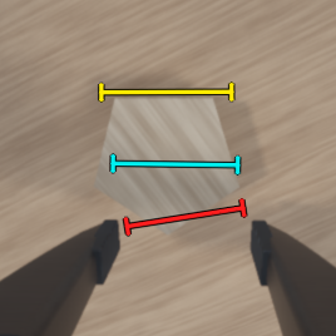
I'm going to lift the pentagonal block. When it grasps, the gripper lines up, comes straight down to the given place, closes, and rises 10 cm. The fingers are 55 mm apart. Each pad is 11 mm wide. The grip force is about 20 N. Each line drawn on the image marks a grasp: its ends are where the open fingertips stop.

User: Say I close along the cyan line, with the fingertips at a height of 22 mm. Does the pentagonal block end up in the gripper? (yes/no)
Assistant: no
